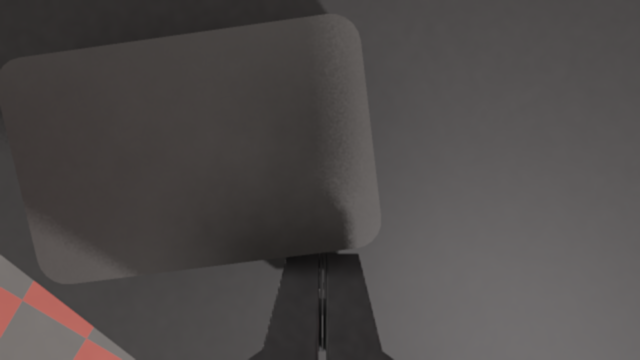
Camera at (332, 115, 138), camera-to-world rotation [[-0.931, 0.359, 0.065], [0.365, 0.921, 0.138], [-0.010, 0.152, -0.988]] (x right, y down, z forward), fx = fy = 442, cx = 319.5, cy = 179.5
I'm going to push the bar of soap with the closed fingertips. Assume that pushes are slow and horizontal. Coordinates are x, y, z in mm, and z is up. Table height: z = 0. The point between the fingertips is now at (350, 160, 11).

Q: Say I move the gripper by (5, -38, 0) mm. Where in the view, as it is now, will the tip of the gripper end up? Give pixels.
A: (257, 165)

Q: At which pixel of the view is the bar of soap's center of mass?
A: (206, 151)

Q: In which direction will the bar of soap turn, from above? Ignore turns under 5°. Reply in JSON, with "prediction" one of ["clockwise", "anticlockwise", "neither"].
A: {"prediction": "anticlockwise"}

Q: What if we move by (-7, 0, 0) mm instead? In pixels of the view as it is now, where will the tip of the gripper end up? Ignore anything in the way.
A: (345, 268)
